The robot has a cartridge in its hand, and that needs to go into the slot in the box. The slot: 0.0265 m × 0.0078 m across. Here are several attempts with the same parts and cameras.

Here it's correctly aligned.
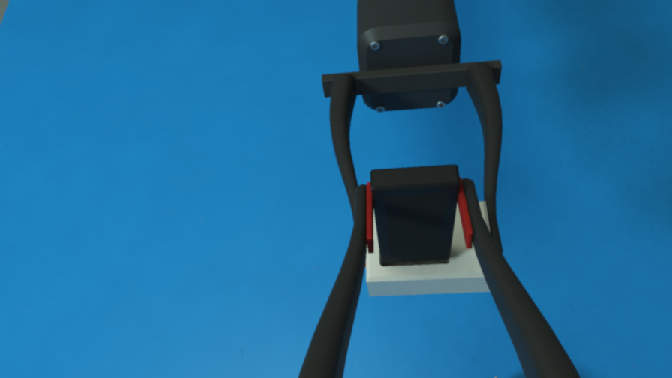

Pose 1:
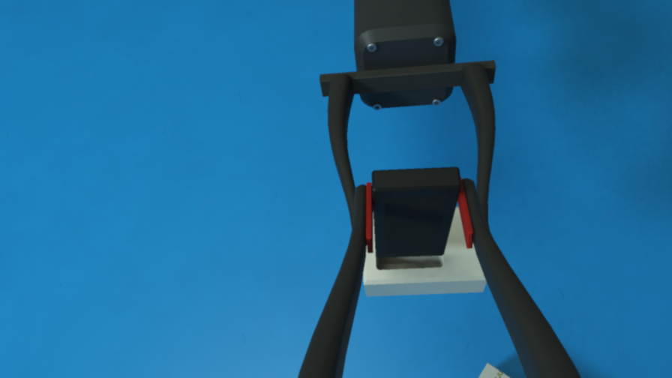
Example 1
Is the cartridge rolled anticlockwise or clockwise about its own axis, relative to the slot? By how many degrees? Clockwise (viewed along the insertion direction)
0.0 degrees

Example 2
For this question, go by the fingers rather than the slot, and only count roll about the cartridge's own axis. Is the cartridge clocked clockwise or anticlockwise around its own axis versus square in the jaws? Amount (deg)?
0.0 degrees

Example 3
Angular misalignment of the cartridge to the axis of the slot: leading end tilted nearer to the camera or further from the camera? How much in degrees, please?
nearer, 0.3 degrees

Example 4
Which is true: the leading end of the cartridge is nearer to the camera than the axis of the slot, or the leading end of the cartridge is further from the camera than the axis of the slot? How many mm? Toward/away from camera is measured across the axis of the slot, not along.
0.0 mm
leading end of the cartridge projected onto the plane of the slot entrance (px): [409, 259]

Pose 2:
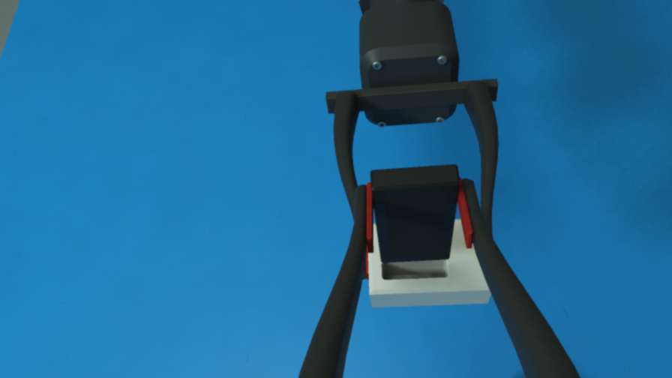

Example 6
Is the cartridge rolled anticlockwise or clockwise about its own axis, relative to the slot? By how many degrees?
anticlockwise, 0.4 degrees

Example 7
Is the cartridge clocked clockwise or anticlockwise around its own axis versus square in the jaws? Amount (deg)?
anticlockwise, 0.4 degrees

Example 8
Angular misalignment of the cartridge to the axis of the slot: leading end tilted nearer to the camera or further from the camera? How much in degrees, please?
0.0 degrees

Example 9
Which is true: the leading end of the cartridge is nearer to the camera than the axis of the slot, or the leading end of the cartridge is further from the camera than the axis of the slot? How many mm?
nearer, 0.1 mm
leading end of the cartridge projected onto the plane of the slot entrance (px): [414, 269]

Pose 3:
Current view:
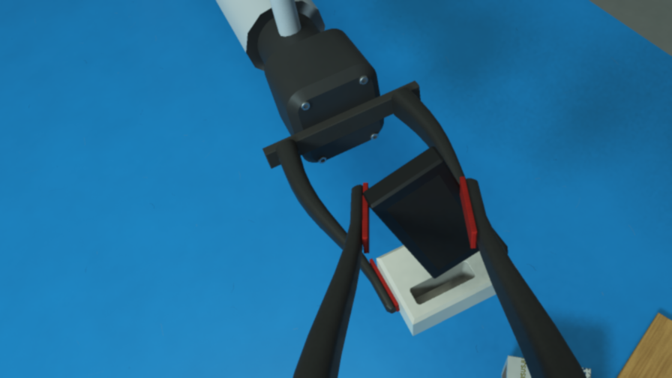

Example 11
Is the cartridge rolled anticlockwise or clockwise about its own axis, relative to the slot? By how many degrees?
clockwise, 1.6 degrees

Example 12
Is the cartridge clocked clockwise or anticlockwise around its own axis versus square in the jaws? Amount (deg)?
anticlockwise, 22.6 degrees

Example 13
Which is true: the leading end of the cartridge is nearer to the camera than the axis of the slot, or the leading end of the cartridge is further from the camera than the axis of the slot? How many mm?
further, 3.3 mm
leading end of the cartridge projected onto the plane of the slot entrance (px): [455, 277]
